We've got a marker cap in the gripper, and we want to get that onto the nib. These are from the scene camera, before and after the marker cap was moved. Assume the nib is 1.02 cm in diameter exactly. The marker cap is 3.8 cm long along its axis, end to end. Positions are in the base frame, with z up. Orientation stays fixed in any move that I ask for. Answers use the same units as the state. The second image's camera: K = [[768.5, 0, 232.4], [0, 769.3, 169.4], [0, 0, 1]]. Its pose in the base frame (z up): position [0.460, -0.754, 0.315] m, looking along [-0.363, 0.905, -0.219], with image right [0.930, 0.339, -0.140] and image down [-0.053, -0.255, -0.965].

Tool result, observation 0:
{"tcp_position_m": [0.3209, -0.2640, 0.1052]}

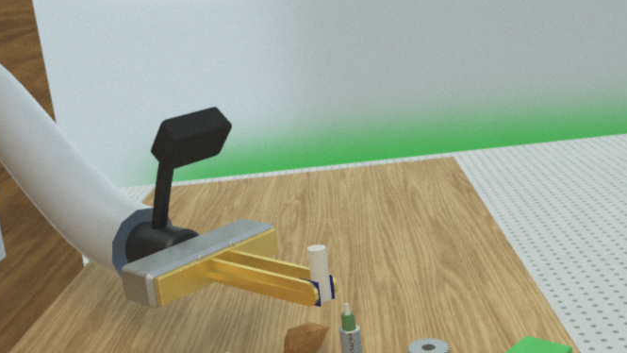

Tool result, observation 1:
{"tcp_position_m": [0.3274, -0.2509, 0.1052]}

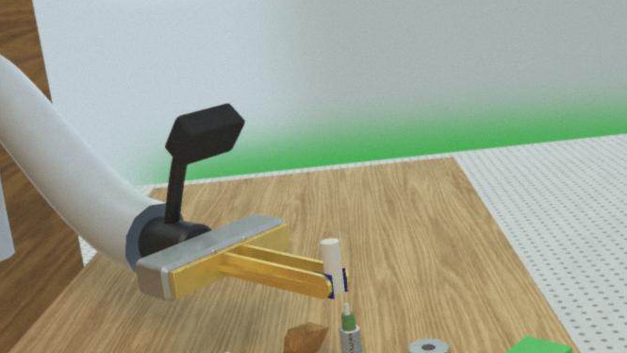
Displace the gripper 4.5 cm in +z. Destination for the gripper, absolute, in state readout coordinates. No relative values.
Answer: [0.3274, -0.2509, 0.1502]
